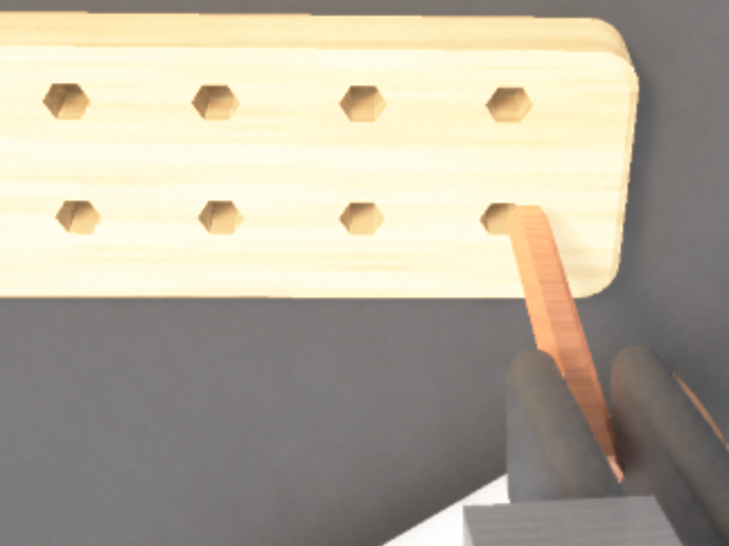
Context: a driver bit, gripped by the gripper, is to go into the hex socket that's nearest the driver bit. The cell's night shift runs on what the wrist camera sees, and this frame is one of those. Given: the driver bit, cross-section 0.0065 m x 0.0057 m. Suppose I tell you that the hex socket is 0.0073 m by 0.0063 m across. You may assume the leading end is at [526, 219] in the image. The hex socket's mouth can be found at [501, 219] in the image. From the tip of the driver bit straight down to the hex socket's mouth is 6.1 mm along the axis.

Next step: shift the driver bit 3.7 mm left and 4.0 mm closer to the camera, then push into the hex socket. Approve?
Not yet. That move goes the wrong way. Swing the driver bit's tail end 4° left, pivoting on its leading end. Move the driver bit 3.7 mm left and 4.0 mm farther from the camera. Then slide it straight in.
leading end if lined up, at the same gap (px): [505, 244]
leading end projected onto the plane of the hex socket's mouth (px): [522, 194]
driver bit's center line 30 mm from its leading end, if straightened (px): [552, 367]
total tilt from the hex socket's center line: 4°
